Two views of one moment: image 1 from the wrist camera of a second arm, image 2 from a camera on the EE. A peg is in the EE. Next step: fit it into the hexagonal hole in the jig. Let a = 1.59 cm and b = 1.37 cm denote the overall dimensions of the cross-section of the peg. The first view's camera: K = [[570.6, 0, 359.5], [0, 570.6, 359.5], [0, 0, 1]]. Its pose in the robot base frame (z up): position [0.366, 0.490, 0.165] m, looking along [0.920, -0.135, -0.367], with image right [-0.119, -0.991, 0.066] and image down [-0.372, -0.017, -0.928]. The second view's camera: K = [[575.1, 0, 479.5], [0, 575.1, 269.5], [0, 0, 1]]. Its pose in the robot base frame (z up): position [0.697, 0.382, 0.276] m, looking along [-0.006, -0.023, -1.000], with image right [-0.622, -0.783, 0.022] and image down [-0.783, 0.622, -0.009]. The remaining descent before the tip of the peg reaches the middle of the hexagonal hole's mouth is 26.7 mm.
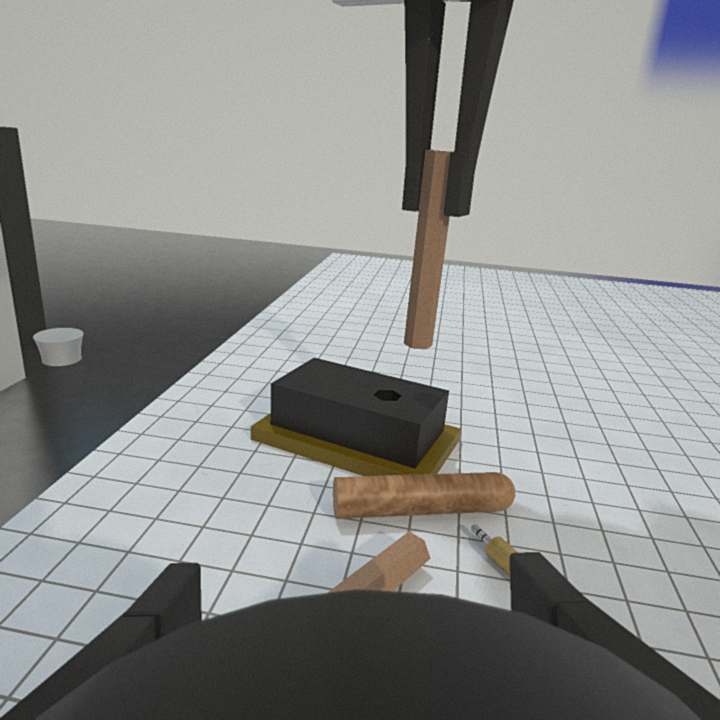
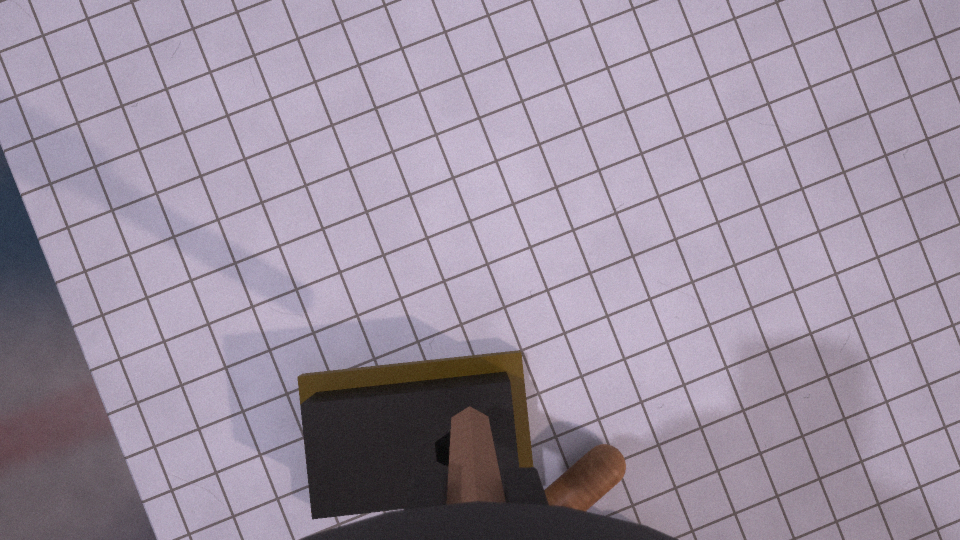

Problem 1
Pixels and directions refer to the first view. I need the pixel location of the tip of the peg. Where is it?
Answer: (417,344)
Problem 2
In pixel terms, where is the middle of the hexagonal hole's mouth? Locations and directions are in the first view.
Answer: (387,395)
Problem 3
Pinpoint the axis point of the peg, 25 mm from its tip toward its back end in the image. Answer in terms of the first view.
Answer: (423,300)
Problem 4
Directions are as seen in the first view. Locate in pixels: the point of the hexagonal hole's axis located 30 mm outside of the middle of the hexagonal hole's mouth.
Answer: (392,343)
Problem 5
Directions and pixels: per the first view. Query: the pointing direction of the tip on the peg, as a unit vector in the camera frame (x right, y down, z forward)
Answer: [-0.08, 0.92, 0.37]
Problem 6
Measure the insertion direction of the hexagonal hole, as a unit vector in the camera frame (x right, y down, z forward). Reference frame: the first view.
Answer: [-0.07, 0.93, 0.37]
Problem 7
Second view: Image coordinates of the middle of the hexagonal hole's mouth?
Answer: (452,450)
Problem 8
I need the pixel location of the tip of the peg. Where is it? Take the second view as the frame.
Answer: (470,427)
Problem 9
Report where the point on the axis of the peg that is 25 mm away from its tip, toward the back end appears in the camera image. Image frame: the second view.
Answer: (471,447)
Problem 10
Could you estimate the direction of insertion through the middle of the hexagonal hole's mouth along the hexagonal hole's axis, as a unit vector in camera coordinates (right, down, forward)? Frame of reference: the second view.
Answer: [-0.02, 0.01, 1.00]
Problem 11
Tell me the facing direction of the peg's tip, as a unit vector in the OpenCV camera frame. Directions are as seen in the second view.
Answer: [-0.04, 0.01, 1.00]
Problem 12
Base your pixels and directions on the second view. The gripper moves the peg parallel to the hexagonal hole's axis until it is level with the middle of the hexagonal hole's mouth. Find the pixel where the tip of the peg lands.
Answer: (469,410)
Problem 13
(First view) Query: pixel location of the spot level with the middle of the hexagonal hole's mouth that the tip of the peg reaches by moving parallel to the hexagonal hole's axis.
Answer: (413,389)
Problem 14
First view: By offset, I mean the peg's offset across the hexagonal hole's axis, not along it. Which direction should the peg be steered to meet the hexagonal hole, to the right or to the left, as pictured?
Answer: It should be steered to the left.
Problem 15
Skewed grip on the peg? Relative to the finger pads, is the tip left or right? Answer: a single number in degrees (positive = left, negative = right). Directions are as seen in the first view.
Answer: 1.1
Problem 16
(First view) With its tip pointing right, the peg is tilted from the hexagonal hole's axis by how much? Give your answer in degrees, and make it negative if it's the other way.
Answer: -0.8
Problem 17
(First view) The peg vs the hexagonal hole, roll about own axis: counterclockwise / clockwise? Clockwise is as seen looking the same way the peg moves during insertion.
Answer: Clockwise
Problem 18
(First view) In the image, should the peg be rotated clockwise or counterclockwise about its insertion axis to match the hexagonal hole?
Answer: counterclockwise
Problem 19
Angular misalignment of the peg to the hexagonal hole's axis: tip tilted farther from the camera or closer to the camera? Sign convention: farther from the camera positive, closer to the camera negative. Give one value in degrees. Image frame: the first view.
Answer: 0.3
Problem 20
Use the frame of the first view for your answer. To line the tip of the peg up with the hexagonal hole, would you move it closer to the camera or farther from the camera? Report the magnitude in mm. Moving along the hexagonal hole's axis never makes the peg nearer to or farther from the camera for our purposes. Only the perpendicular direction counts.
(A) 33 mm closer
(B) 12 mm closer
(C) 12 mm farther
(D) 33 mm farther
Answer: B
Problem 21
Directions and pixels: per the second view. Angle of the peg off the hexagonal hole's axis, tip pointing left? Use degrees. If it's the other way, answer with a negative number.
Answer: 0.8
